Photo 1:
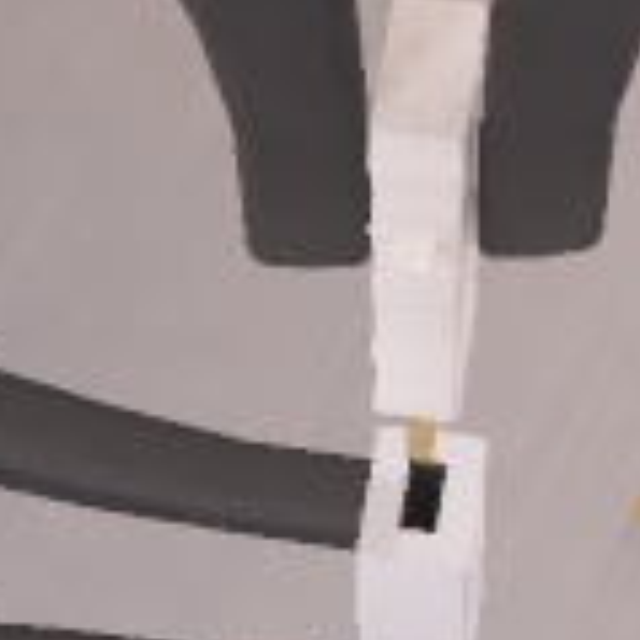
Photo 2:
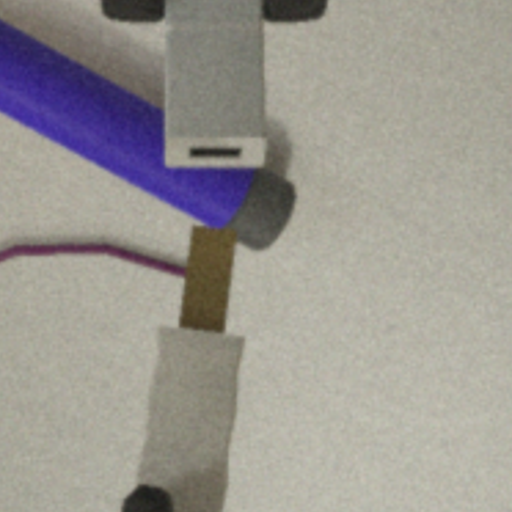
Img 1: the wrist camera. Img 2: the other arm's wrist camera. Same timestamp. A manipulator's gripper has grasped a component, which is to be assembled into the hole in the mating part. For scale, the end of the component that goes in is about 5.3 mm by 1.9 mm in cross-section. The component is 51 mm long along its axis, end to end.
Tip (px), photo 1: (423, 429)
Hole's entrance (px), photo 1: (423, 496)
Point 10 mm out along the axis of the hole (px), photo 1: (424, 426)
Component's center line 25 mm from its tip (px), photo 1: (426, 271)
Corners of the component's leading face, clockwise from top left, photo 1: (415, 394), (442, 398), (432, 463), (405, 459)
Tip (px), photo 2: (214, 230)
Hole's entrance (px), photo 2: (215, 152)
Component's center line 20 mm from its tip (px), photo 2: (192, 397)
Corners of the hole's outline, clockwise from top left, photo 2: (190, 148), (239, 148), (238, 156), (190, 156)
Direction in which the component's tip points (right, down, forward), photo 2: [0.13, -0.92, 0.37]
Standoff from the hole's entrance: 10 mm
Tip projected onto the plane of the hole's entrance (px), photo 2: (213, 152)
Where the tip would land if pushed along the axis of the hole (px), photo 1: (422, 497)

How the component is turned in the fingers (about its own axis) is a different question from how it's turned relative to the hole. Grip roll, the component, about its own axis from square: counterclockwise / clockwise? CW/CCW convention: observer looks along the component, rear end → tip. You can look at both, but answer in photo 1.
Clockwise

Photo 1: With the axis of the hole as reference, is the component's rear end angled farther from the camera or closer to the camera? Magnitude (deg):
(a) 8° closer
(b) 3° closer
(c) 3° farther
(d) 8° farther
a

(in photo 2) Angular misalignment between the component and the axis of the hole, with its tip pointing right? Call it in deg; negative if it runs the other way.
8

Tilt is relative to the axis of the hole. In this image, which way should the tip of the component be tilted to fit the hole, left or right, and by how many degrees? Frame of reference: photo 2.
Left, 8 degrees
